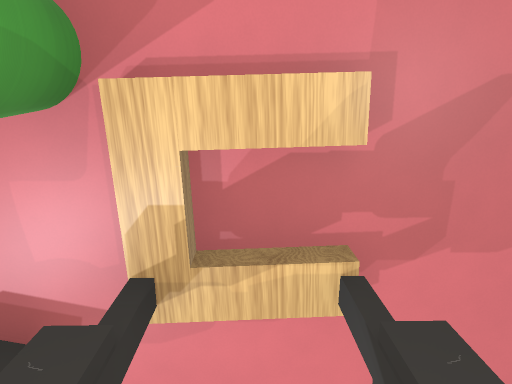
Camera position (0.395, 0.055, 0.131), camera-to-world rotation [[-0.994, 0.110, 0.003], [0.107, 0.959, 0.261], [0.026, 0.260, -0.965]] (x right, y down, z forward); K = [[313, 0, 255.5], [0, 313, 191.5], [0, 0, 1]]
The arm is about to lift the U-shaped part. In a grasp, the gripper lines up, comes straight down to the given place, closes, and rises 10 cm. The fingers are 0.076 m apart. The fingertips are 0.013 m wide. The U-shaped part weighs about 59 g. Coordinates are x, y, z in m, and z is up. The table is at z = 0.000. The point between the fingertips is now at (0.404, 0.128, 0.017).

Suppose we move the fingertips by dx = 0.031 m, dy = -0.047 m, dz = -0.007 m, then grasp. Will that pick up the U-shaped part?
Yes

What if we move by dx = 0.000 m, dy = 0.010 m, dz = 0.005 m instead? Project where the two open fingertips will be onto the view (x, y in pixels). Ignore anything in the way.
(156, 319) and (343, 317)

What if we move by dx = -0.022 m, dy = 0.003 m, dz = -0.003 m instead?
(210, 289) and (387, 287)

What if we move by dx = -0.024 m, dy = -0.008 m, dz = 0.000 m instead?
(209, 268) and (394, 267)
